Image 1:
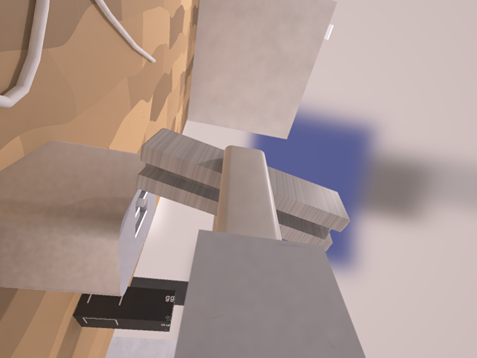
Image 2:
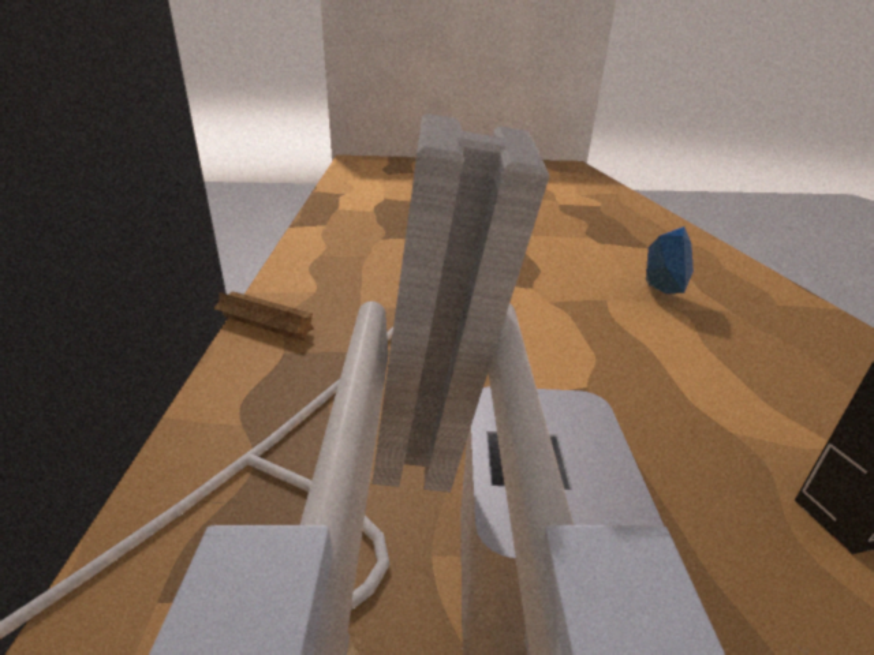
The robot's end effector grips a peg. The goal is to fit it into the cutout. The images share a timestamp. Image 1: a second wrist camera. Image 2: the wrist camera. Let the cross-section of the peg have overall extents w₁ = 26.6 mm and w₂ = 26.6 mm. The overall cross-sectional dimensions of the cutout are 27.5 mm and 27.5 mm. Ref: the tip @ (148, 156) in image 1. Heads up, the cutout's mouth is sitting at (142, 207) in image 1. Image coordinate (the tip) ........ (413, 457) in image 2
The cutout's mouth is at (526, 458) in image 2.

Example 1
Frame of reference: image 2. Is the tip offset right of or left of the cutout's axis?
Left
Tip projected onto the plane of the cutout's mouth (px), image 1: (139, 154)
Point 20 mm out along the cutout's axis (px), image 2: (533, 416)

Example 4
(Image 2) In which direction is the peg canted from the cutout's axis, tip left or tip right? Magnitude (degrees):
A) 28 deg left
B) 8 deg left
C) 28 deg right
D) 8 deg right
B

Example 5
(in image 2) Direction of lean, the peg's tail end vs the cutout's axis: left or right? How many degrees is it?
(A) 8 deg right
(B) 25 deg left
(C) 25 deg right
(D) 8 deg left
A
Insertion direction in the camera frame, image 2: [-0.03, 0.87, 0.49]
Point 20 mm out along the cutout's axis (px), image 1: (172, 211)
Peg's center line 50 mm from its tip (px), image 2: (435, 354)
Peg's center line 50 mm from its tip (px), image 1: (232, 186)
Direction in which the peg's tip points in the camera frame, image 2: [-0.16, 0.78, 0.61]
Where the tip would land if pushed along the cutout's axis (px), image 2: (412, 467)
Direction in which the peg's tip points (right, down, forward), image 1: [-0.94, -0.34, -0.09]

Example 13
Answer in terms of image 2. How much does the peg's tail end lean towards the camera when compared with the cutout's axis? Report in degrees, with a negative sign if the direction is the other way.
8

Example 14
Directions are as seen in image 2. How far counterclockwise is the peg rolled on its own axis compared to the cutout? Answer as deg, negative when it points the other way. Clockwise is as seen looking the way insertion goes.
2

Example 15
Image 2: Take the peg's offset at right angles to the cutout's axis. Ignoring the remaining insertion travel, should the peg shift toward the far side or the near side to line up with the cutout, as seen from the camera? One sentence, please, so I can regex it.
It should shift toward the far side.

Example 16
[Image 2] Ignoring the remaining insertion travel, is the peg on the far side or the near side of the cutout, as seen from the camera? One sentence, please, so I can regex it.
It is on the near side.

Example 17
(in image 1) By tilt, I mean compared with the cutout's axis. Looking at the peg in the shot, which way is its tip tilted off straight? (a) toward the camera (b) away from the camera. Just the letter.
b

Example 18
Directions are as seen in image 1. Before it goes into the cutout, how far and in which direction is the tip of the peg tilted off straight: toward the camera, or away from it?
3° away from the camera

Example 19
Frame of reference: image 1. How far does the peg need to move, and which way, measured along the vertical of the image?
31.0 mm toward the bottom
